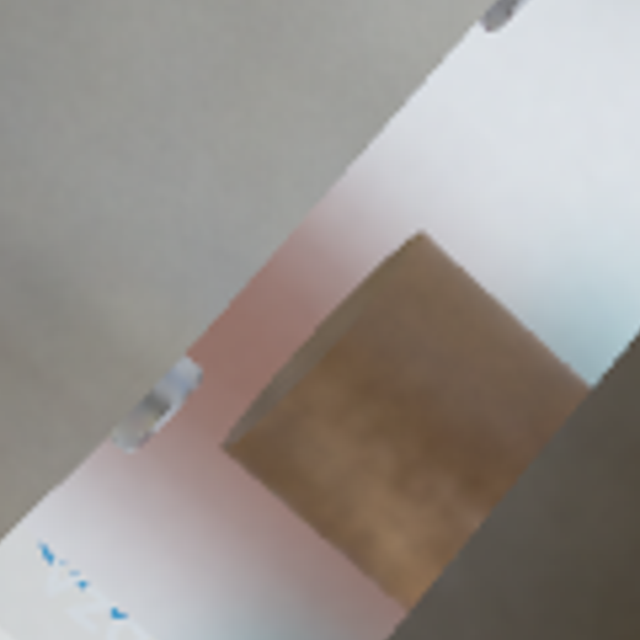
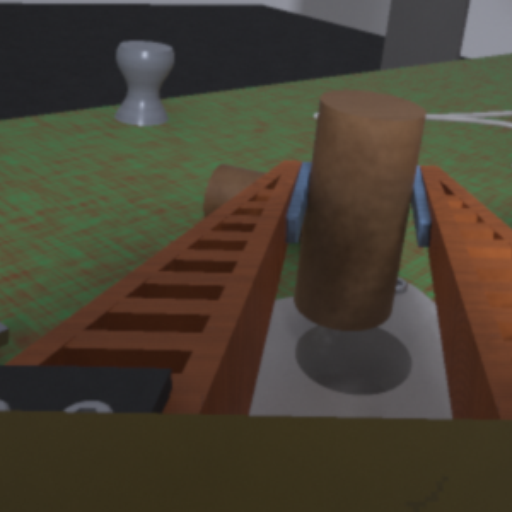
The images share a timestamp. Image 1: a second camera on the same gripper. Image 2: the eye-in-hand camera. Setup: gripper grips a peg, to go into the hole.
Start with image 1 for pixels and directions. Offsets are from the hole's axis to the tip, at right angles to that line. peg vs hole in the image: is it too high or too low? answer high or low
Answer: high
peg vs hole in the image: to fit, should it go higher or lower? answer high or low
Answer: low
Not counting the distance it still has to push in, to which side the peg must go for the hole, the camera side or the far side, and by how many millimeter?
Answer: To the camera side, 5 mm.
